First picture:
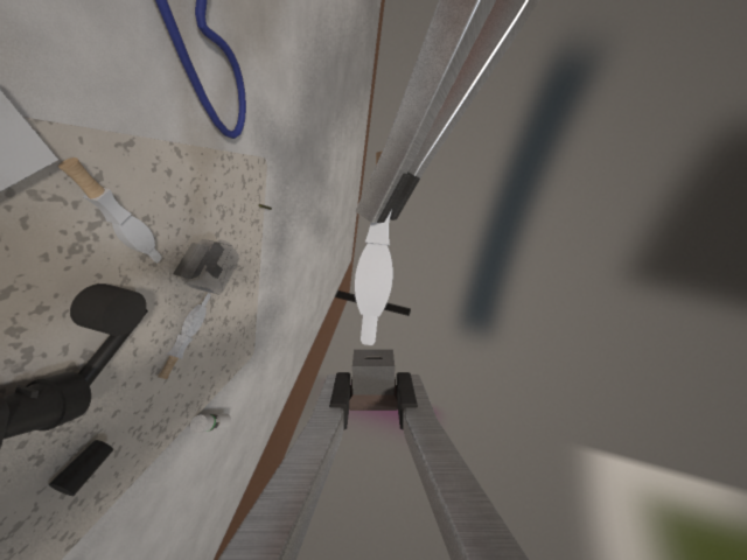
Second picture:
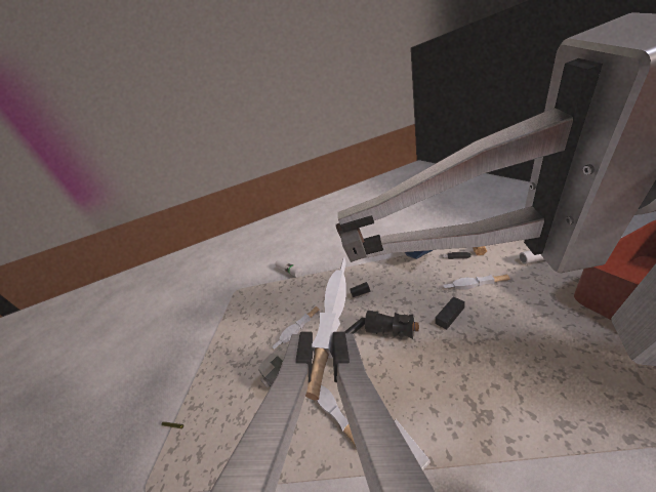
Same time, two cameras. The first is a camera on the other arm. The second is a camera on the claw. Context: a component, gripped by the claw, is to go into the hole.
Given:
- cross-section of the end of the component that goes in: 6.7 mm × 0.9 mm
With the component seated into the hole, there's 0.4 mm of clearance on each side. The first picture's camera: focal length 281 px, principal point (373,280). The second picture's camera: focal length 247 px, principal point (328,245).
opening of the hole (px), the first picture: (373,357)
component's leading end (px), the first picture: (367,344)
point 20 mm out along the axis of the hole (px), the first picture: (373,316)
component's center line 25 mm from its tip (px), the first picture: (373,290)
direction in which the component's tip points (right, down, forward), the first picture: [-0.10, 0.99, 0.07]
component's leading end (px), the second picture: (344,259)
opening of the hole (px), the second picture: (354,251)
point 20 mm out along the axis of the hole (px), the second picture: (360,274)
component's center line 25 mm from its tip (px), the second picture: (337,287)
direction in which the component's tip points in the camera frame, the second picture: [0.22, -0.67, 0.71]
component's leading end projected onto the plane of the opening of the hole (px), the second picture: (344,258)
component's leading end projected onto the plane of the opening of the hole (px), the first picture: (367,346)
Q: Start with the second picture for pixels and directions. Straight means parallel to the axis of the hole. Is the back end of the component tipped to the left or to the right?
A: left
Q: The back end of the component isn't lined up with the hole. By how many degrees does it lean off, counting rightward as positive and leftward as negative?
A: -18.1°
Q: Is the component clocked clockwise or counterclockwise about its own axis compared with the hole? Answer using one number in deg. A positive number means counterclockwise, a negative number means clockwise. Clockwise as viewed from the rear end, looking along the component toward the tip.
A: -7.2
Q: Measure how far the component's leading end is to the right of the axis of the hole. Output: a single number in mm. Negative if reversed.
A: -8
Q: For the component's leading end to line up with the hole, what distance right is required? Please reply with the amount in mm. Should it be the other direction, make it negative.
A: 8
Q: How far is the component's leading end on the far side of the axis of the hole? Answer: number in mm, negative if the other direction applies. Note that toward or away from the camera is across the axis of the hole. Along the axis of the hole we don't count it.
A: 4
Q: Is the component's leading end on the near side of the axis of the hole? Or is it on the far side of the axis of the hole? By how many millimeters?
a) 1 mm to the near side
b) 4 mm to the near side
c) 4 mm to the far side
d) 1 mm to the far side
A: c
